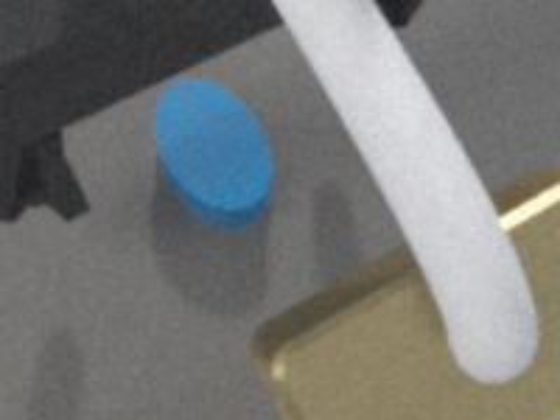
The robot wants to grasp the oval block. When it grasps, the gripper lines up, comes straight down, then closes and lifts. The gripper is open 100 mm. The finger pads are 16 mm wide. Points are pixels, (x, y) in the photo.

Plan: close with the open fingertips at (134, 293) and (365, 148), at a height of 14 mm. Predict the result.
It slips out as the fingers close.
